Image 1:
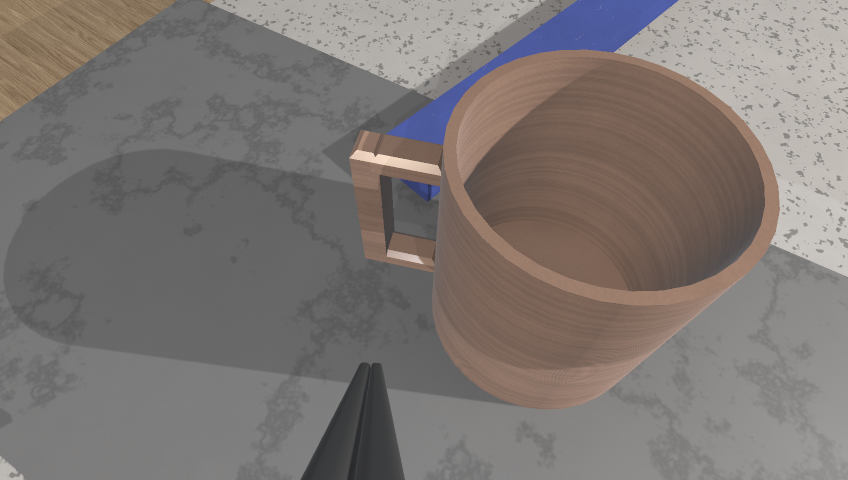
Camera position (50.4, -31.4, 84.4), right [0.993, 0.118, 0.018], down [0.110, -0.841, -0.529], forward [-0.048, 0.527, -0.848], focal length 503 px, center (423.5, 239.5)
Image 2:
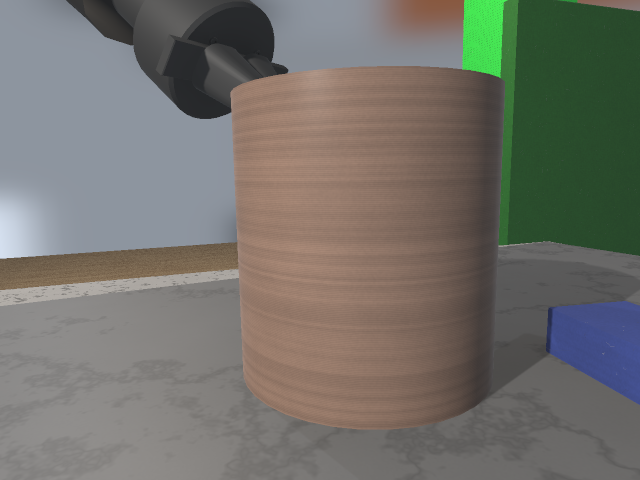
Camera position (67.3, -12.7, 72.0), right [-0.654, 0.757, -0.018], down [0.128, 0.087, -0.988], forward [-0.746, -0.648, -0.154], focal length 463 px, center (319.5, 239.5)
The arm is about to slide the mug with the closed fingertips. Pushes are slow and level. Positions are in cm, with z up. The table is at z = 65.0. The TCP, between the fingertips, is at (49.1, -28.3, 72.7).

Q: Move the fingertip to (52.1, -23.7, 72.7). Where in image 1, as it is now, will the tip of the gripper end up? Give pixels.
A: (509, 237)

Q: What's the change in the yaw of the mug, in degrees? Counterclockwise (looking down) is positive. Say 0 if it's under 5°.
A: 0
